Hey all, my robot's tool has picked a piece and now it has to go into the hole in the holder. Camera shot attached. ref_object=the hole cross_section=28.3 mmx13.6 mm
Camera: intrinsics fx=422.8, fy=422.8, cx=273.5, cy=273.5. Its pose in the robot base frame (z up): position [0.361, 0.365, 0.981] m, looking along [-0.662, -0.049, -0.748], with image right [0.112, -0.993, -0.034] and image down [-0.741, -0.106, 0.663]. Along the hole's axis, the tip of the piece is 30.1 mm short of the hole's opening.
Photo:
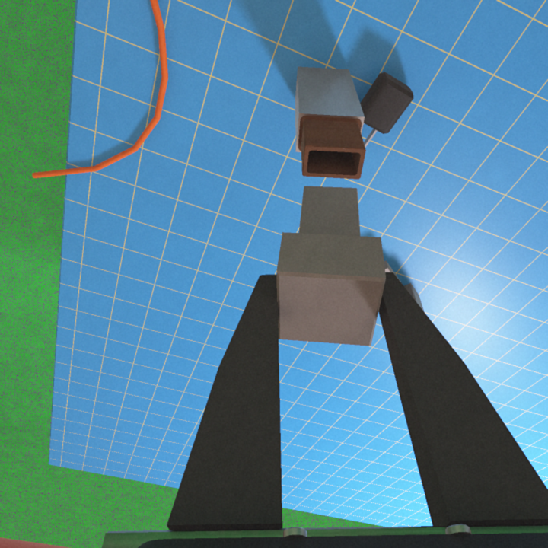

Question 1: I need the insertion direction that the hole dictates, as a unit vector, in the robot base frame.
[0.00, 0.00, -1.00]
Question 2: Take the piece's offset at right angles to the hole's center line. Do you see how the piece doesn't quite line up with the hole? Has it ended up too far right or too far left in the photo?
It's ended up too far left.
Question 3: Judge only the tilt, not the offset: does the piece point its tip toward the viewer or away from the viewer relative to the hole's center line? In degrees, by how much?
0 degrees
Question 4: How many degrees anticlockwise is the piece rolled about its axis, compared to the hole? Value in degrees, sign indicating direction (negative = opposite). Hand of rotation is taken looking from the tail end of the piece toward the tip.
+4
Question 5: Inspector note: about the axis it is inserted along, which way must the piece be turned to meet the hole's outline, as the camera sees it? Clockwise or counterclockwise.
clockwise
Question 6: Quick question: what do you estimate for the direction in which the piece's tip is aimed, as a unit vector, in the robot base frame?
[0.03, -0.07, -1.00]
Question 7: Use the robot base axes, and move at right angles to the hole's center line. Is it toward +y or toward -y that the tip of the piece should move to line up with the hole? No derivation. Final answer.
-y
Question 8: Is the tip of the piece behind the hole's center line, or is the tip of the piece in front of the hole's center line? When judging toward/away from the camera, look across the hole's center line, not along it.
behind
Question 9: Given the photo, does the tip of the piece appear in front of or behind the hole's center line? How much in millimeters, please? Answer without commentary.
behind, 3 mm
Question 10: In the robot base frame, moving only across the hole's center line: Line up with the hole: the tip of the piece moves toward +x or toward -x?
+x
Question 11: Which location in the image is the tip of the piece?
(329, 197)
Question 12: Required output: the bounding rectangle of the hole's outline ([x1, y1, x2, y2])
[306, 150, 361, 175]
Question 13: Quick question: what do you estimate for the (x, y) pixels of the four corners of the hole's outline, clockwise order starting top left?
(308, 150), (361, 152), (356, 175), (306, 172)
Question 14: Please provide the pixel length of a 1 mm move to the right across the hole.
1.8
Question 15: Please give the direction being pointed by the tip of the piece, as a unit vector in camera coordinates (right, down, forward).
[0.11, -0.68, 0.73]
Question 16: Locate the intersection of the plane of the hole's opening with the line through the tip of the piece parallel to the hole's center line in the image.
(326, 168)
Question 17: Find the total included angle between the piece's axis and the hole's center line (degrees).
5 degrees
